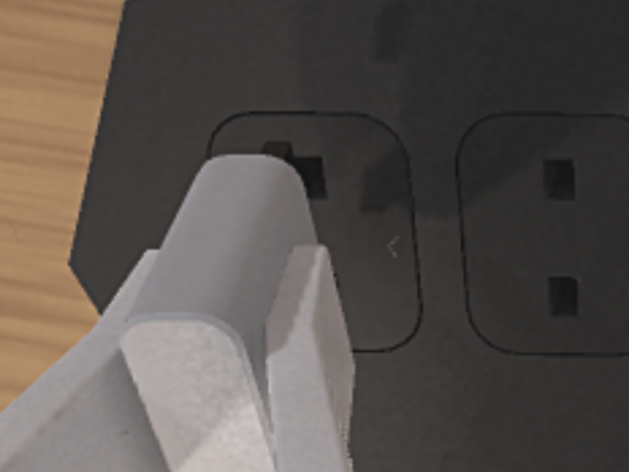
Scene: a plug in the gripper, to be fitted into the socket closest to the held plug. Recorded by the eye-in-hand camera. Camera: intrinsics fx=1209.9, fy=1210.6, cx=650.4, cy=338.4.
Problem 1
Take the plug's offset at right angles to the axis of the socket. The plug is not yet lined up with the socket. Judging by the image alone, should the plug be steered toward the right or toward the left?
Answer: Toward the left
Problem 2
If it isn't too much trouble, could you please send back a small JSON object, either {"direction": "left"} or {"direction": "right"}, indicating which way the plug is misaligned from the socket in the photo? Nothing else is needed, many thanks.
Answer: {"direction": "right"}
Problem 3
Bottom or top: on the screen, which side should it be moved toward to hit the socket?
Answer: bottom
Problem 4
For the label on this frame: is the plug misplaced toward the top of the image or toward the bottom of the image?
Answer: Top
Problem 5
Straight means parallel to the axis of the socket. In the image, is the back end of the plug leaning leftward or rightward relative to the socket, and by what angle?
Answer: Rightward, 4°
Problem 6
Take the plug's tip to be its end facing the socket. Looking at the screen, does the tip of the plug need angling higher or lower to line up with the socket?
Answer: Lower
